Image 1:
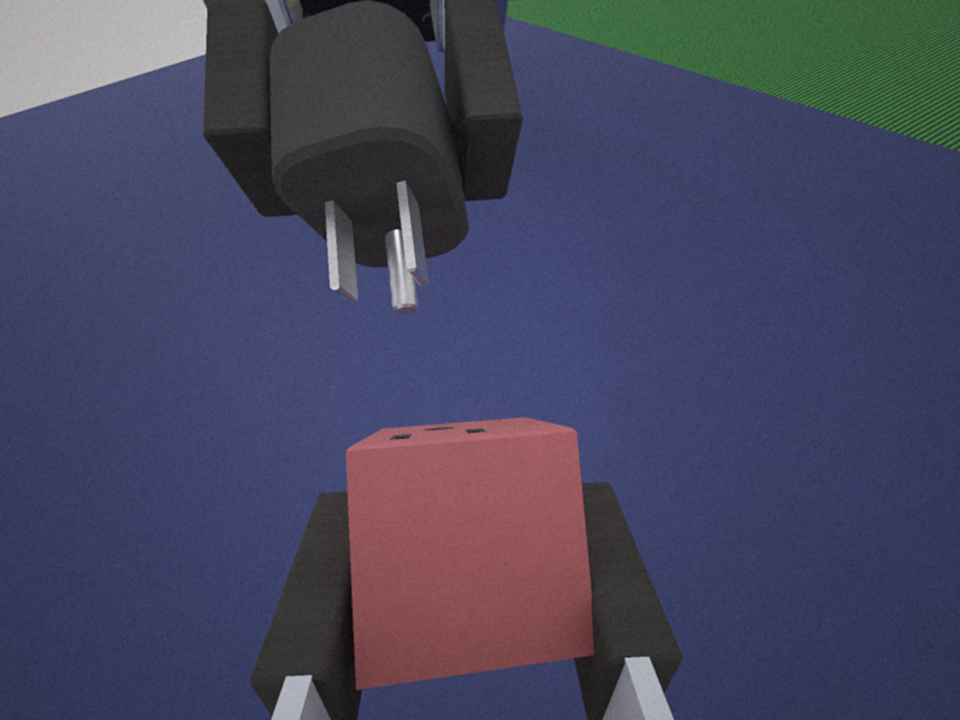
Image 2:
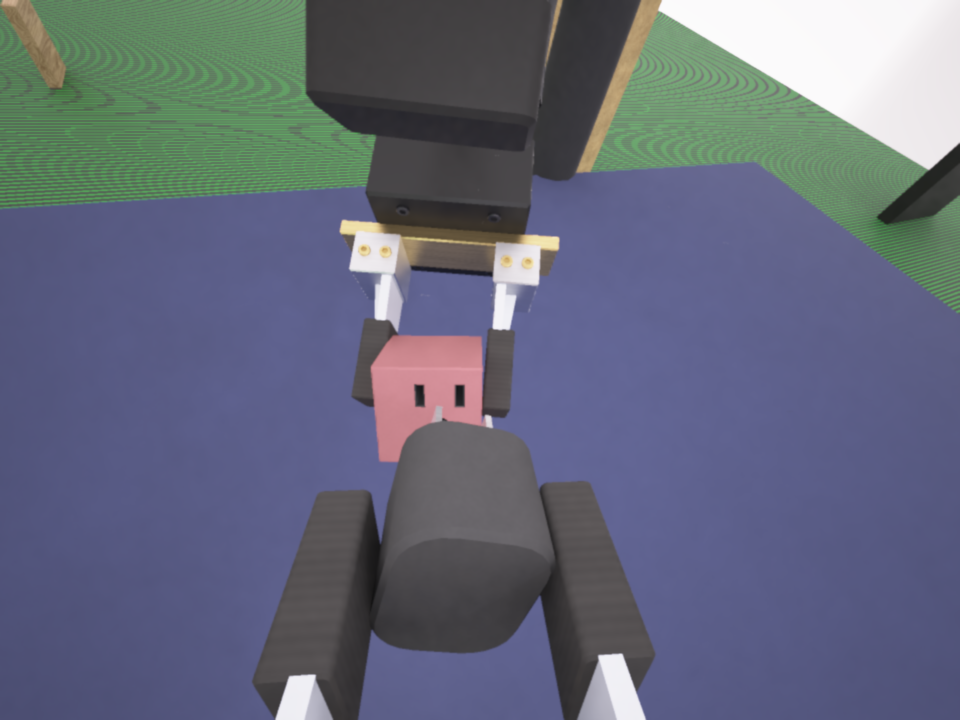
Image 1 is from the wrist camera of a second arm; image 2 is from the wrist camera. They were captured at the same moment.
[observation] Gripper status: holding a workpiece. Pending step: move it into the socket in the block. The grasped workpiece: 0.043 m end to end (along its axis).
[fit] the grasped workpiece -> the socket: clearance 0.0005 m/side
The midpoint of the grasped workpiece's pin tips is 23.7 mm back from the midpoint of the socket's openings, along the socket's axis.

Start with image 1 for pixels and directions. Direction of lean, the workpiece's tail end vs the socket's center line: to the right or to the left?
Left

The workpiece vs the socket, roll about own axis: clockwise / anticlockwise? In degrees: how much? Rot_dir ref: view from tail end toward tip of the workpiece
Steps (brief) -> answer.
Across its tip, its midline runs from [355, 307] to [432, 290]
Matched to the socket, that would run from [351, 303] to [434, 295]
So it's rolled about 16° clockwise
So: 16 degrees clockwise

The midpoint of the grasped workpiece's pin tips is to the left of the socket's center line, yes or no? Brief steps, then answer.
Tip at [393, 299], socket at [438, 431]
Gap along the axis ≈ 23.7 mm
Pushed straight in, it lands at [401, 437]
Its miss has a component of 37.7 px to the left
Scale that way ≈ 5.73 px/mm
Offset = 37.7 / 5.73 = 6.6 mm
So: Yes

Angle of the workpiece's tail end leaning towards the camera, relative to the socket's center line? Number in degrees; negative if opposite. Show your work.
If it were straight, the workpiece would be seen about 104° from end-on
It's seen about 115° from end-on
Its tail end leans 115 - 104 = 11° further from the camera, so its tip points nearer to the camera
So: -11

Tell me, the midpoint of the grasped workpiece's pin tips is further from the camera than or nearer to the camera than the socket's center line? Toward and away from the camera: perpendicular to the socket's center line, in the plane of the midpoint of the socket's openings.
Nearer

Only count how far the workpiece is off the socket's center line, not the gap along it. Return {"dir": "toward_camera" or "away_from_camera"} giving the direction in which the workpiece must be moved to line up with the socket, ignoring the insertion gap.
{"dir": "away_from_camera"}
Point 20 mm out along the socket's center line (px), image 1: [431, 324]
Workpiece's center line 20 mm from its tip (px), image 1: [383, 201]
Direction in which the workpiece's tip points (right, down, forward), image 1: [0.15, 0.95, -0.26]
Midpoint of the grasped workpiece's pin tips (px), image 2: [455, 434]
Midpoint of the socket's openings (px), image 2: [440, 410]
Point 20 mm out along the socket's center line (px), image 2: [433, 444]
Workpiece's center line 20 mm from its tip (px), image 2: [456, 495]
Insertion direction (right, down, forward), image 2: [0.00, -0.36, 0.93]
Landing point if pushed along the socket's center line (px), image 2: [459, 394]
